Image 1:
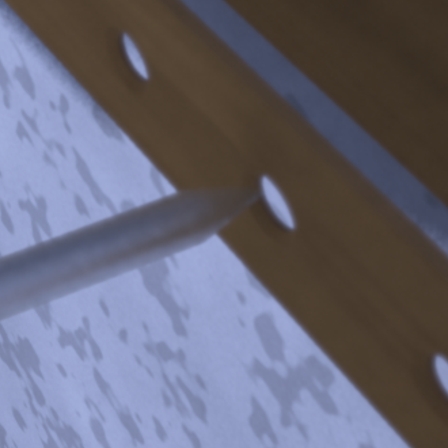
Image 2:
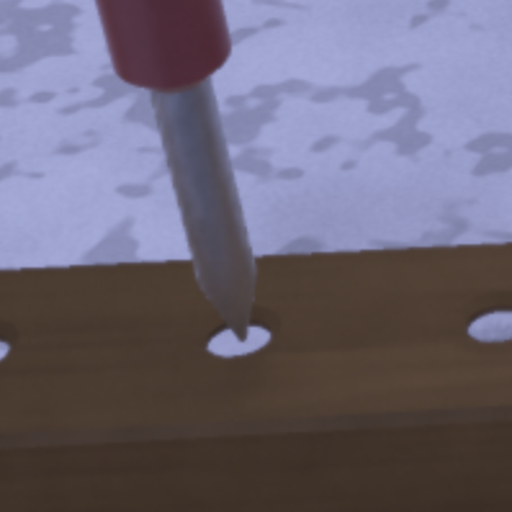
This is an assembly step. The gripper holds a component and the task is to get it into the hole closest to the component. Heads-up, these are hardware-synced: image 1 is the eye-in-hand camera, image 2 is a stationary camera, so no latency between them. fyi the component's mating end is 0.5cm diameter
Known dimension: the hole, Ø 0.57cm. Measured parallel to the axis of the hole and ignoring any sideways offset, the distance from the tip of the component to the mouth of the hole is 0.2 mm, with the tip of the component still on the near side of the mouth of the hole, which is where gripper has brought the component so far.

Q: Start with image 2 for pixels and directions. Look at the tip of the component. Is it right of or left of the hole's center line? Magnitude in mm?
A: 0.3 mm right
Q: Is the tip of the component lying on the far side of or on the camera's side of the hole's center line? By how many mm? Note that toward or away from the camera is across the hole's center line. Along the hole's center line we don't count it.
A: 1.9 mm to the camera's side
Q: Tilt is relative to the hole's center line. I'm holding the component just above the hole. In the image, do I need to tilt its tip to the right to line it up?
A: No
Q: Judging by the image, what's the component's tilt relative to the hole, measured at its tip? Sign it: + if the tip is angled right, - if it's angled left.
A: 2°
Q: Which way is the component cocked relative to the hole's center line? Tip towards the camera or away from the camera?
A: Away
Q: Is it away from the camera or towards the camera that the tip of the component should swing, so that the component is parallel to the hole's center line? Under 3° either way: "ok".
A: Towards
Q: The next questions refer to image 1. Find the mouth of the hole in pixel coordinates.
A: (267, 207)
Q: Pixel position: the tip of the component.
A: (260, 190)
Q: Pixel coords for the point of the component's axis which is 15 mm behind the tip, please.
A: (121, 243)
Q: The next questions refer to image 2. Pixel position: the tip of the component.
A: (242, 338)
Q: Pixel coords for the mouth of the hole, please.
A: (236, 330)
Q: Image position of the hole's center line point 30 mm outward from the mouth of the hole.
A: (175, 34)
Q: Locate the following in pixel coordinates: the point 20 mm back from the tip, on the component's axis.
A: (199, 165)
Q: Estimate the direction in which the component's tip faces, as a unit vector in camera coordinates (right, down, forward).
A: [0.00, 0.76, 0.65]
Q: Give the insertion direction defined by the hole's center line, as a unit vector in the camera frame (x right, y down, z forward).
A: [0.02, 0.84, 0.53]
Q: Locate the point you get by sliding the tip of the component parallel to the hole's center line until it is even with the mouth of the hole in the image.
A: (243, 340)
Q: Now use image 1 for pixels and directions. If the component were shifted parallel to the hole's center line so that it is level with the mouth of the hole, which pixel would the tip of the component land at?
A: (262, 190)
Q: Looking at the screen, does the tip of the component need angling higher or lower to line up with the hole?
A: Higher
